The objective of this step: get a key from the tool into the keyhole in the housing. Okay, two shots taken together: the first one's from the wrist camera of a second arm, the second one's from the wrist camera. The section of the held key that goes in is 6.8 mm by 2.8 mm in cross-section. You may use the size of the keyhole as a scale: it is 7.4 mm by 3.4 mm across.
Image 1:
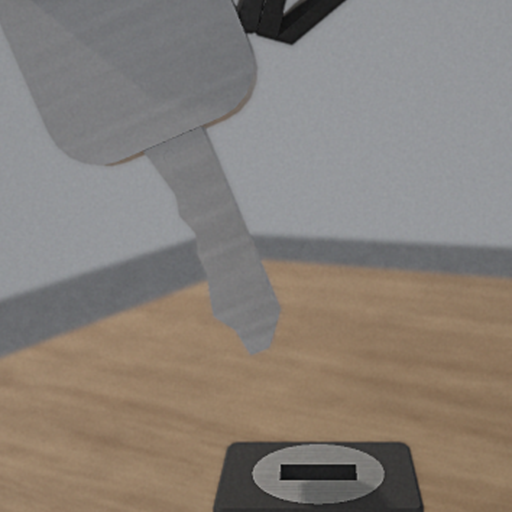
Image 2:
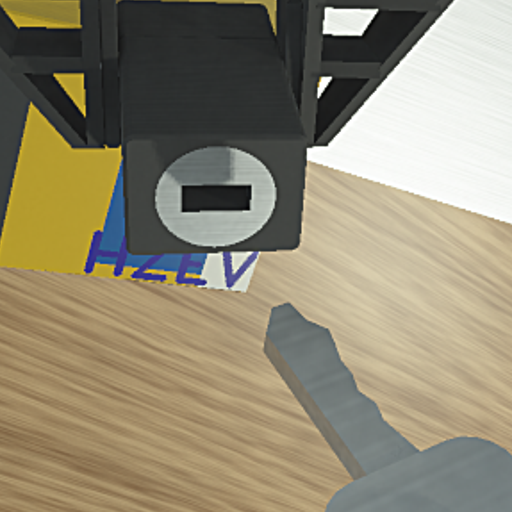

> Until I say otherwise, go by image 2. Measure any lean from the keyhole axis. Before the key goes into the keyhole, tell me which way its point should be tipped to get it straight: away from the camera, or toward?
Away
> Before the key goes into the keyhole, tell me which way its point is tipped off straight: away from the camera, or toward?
Toward
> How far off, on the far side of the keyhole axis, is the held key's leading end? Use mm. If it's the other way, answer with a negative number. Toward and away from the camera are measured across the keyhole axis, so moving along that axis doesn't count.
9.5
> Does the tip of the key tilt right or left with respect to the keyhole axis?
left
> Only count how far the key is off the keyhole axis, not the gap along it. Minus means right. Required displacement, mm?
4.2 mm
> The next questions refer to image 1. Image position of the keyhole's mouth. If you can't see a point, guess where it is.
[318, 472]
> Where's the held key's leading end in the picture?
[261, 349]
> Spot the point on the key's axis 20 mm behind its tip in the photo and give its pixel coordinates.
[184, 167]
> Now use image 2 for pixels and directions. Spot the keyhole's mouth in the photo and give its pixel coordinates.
[216, 198]
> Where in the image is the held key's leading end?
[278, 313]
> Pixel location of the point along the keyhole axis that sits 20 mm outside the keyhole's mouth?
[235, 313]
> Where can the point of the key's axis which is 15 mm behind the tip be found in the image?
[352, 414]
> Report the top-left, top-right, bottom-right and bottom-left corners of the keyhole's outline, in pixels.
[181, 185], [251, 184], [250, 210], [181, 211]
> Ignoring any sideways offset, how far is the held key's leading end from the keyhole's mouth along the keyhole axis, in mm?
9.7 mm
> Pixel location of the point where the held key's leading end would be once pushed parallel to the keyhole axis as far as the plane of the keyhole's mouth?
[267, 260]
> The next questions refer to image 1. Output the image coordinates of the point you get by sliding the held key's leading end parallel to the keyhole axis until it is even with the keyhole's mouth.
[263, 436]
